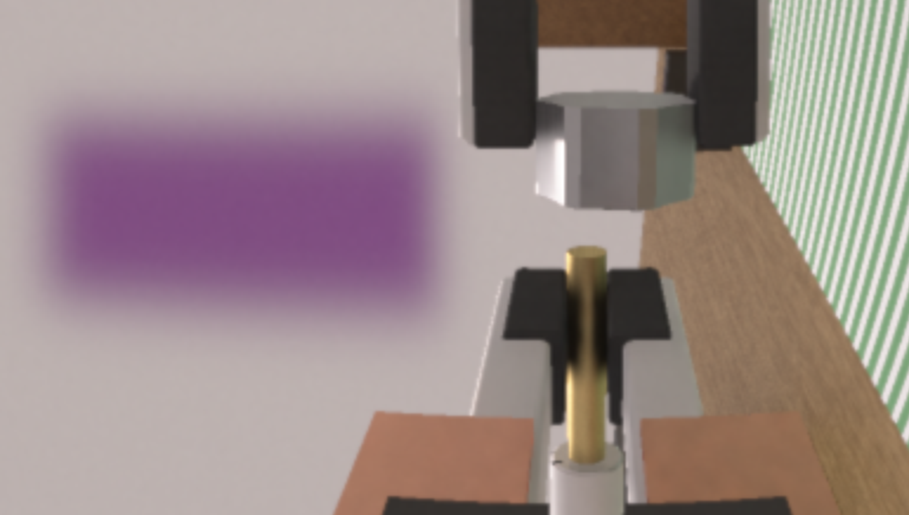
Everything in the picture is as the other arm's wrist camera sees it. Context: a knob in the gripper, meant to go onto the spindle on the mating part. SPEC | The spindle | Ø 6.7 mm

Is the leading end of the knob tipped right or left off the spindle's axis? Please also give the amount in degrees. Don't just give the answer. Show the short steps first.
Leading end at (615, 192)
10 mm back along its center line: (615, 131)
If it were straight, that would be at (615, 132)
The difference has a component of 0.3 px right
At about 6.2 px/mm, that's 0.3 / 6.2 = 0.0 mm
Its back end leans asin(0.0 / 10) = 0° that way
Answer: 0 deg

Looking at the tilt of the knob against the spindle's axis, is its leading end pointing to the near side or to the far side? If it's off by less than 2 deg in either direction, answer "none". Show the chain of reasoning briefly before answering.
If it were straight, the knob would be seen about 77° from end-on
It's seen about 77° from end-on
Its back end leans 77 - 77 = 0°
Answer: none

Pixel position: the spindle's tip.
(587, 251)

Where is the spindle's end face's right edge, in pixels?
(607, 251)

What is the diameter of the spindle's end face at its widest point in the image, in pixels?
40

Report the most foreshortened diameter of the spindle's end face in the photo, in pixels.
12

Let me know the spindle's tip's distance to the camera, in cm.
13.5 cm

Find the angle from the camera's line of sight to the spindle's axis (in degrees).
72

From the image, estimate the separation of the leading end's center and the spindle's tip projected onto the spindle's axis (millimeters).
9.9

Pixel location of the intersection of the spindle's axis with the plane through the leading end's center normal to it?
(587, 193)

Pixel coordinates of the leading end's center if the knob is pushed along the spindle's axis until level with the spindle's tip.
(614, 250)
